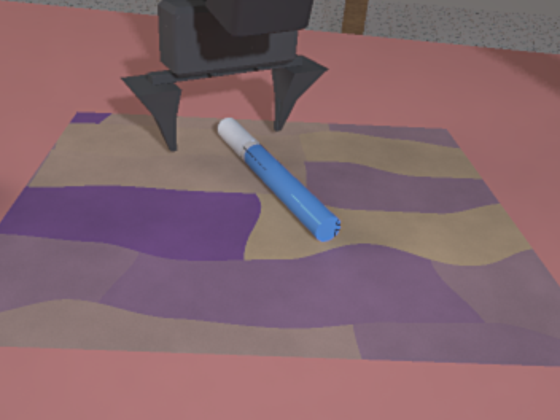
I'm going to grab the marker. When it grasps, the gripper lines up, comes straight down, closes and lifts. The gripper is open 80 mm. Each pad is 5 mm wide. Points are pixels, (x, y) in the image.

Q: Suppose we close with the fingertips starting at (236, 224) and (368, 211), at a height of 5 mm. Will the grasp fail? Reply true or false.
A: false
